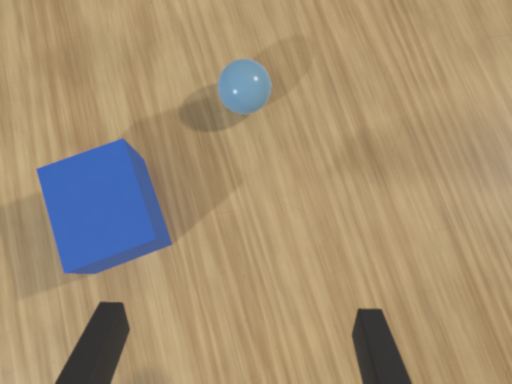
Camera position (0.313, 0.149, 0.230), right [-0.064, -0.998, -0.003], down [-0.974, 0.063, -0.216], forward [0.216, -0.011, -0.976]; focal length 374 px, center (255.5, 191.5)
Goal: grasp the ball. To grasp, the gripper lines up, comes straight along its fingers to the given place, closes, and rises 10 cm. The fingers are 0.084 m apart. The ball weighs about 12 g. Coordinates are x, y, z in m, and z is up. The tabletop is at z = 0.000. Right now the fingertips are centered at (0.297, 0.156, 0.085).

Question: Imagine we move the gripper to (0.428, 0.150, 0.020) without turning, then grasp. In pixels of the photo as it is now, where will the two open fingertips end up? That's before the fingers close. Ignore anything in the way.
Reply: (175, 83) and (311, 86)

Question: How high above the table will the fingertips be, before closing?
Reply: 0.020 m

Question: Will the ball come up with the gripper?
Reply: Yes.
